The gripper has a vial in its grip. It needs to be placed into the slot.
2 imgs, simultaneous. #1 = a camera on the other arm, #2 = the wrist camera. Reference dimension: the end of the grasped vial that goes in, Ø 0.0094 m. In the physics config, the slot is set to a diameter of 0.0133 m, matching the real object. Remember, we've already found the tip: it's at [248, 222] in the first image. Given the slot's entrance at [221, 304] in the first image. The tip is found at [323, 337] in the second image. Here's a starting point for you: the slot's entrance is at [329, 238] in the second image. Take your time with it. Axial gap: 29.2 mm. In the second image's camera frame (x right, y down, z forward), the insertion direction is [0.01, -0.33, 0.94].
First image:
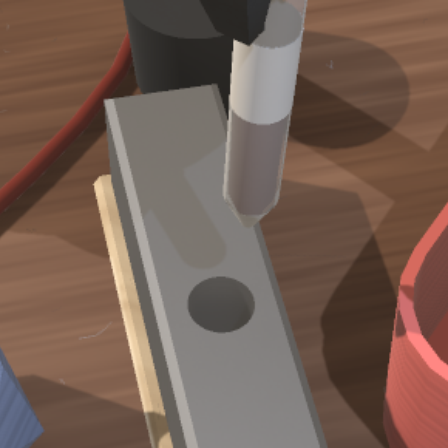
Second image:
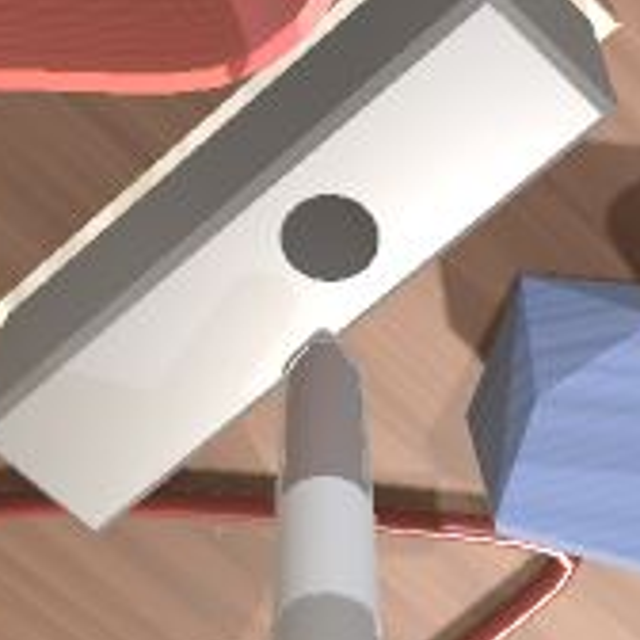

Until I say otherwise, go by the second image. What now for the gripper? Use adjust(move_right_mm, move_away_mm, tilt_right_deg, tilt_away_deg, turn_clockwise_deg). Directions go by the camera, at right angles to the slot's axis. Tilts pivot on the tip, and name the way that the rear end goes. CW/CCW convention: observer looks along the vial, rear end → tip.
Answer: adjust(0.3, 4.6, -2, 2, 0)
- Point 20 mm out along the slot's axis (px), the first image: [223, 242]
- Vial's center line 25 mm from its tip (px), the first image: [258, 128]
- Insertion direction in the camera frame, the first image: [-0.06, 0.51, 0.86]
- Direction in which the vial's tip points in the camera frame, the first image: [-0.08, 0.47, 0.88]
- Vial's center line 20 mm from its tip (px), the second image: [324, 444]
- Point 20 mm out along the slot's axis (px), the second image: [326, 325]
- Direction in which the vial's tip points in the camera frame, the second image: [-0.02, -0.29, 0.96]
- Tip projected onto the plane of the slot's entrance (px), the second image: [329, 207]
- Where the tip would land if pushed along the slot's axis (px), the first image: [241, 314]
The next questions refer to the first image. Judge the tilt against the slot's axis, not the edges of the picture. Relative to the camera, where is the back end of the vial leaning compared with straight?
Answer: Toward the camera
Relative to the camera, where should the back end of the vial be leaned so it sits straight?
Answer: Away from the camera
